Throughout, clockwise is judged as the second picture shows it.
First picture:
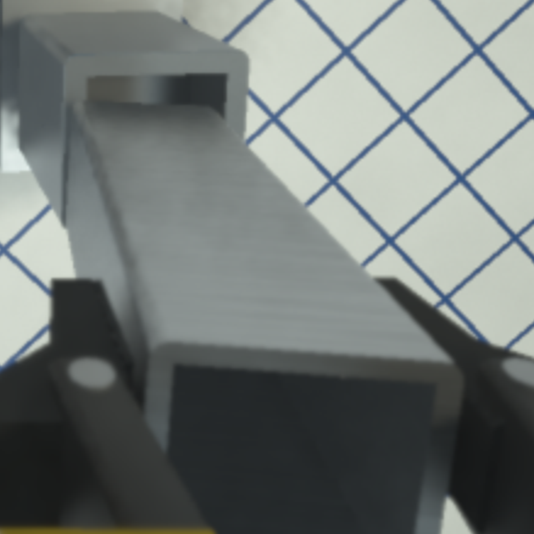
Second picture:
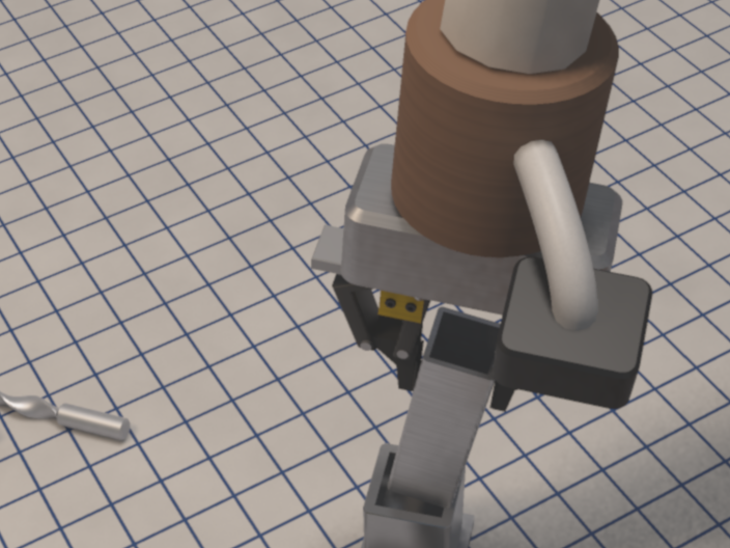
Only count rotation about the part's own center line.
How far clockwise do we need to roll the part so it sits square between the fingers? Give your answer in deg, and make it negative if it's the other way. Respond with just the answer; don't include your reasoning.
-2

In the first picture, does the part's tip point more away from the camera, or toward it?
Away

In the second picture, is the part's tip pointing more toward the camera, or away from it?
Away
